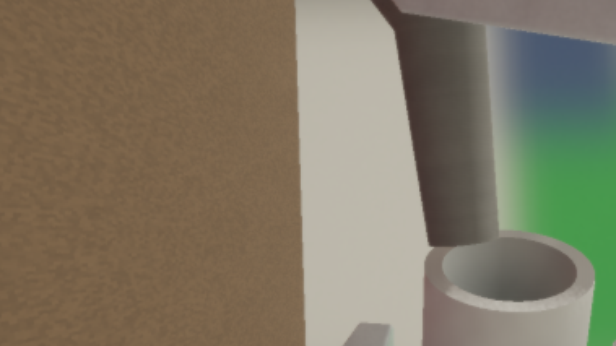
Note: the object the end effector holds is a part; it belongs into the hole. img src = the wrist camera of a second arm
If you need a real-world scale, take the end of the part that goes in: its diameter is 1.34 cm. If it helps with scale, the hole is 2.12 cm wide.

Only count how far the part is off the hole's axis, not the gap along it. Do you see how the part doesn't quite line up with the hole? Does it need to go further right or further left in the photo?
It needs to go further right.

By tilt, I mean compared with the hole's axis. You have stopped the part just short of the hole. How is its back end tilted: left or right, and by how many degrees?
Left, 10°

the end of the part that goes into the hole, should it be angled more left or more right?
left

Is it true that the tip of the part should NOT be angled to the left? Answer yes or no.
no

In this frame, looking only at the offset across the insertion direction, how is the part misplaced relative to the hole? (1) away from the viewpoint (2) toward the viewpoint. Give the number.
2

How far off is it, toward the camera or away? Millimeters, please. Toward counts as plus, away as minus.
+3 mm

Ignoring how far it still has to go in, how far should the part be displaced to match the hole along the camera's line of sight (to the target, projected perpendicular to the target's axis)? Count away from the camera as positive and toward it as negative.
+3 mm

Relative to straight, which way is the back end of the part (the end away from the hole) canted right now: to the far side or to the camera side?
Far side

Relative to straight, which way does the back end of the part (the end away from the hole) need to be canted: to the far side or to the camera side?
Camera side

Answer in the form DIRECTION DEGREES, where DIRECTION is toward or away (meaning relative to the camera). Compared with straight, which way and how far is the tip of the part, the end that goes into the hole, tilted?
toward 20
